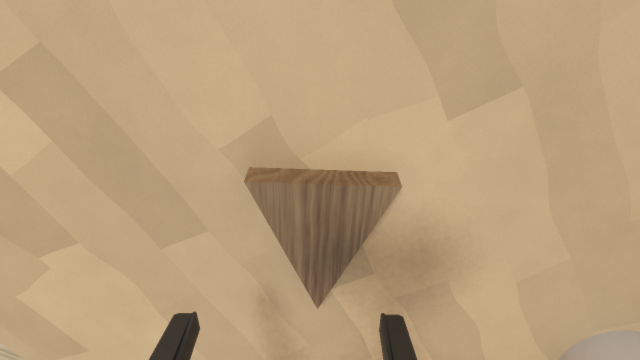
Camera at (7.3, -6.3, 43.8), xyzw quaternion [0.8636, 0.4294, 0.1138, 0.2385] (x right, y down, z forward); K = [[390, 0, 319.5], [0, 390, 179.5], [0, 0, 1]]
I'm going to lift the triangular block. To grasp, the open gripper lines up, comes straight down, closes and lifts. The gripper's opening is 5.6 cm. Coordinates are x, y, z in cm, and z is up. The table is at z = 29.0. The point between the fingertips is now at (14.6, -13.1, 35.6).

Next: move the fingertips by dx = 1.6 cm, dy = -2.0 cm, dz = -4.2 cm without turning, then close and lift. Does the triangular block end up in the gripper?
No.

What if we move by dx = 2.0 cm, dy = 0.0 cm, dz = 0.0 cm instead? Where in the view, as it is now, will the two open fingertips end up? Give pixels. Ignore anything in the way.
(243, 353) and (413, 354)

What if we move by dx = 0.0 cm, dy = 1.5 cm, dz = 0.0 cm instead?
(234, 298) and (423, 300)

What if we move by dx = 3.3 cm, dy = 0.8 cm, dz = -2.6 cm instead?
(291, 302) and (434, 303)

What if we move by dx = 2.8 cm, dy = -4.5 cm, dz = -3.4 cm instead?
(195, 333) and (320, 334)

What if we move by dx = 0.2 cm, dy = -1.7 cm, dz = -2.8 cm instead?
(191, 280) and (337, 282)

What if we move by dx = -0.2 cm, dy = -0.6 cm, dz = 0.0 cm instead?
(180, 324) and (359, 325)

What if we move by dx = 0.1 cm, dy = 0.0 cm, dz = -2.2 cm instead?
(217, 270) and (373, 271)
